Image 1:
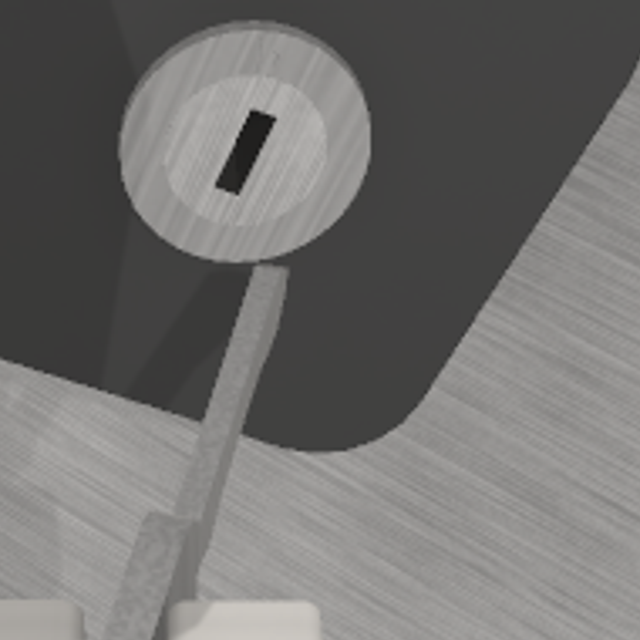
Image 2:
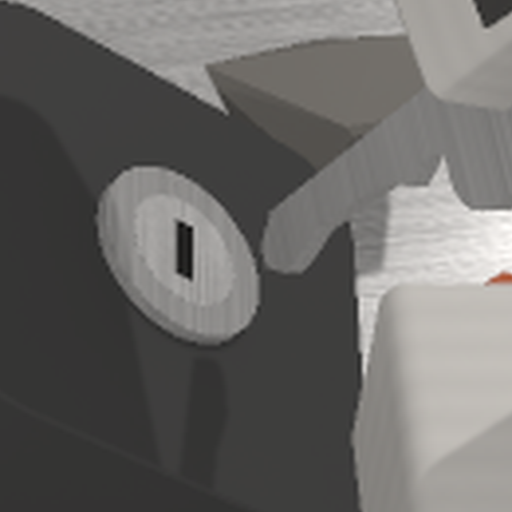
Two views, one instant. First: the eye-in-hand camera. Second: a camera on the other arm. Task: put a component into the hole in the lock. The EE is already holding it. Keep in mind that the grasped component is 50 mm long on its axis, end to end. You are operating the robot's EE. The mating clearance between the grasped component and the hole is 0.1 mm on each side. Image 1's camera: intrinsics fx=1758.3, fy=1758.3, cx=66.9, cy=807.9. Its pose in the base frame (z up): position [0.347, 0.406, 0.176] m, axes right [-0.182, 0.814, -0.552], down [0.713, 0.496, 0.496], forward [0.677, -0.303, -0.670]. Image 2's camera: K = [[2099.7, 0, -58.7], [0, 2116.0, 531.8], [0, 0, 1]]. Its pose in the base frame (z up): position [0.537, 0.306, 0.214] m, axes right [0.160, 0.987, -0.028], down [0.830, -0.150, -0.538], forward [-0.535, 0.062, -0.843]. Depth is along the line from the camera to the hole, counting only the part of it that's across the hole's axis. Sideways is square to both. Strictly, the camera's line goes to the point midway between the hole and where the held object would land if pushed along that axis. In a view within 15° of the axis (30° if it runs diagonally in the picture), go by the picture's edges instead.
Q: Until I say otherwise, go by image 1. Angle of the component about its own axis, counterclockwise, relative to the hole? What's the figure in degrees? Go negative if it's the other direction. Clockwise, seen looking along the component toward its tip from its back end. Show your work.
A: Across its tip, its midline runs from [261, 273] to [287, 278]
Matched to the hole, that would run from [262, 270] to [285, 281]
So it's rolled about 22° counterclockwise
Final answer: +22
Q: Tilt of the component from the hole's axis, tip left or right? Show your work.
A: Tip at [274, 275]
30 mm back along its center line: [180, 566]
If it were straight, that would be at [300, 528]
The difference has a component of 125.5 px left
At about 14.34 px/mm, that's 125.5 / 14.34 = 8.8 mm
Its back end leans asin(8.8 / 30) = 17° that way, so its tip points right
Final answer: right
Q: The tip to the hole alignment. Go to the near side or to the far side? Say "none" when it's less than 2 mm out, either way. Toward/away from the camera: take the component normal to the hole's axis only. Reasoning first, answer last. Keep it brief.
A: Image 1: tip at [274, 275], hole at [244, 152]
Image 2: tip at [272, 256], hole at [184, 250]
Let g be the gap along the axis, d the offset away from image 1's camera, and s the offset to the right in image 1
s ≈ 1.4 mm
In image 1 it looks 9.5 mm out along the axis: 0.5 g + 0.86 d - 0.01 s = 9.5
In image 2 it looks 6.4 mm out along the axis: 0.81 g - 0.23 d + 0.54 s = 6.4
Solving: g = 8.7 mm, d = 6.0 mm
Final answer: near side
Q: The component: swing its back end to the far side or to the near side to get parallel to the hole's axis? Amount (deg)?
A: 7° to the near side
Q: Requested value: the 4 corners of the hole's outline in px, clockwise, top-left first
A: [251, 107], [277, 117], [238, 195], [213, 186]
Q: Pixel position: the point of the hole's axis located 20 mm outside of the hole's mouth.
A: [258, 298]
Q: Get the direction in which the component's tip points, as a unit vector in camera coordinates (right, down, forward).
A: [0.28, -0.84, 0.47]
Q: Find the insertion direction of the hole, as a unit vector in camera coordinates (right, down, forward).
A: [0.01, -0.77, 0.64]
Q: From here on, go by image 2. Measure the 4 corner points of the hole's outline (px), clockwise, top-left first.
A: [175, 218], [192, 227], [193, 282], [175, 273]
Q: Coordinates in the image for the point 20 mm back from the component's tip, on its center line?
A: [381, 173]
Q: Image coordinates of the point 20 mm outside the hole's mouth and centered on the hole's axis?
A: [316, 140]
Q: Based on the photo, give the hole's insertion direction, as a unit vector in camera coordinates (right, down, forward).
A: [-0.55, 0.42, 0.72]
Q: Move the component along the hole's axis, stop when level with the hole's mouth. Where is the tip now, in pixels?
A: [216, 300]
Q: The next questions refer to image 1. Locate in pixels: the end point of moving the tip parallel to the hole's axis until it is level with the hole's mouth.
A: [268, 215]
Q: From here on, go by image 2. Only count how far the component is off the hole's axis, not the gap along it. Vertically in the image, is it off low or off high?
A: Low
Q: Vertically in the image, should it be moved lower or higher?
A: Higher
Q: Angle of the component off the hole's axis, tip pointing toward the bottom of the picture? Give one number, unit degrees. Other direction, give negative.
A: 0
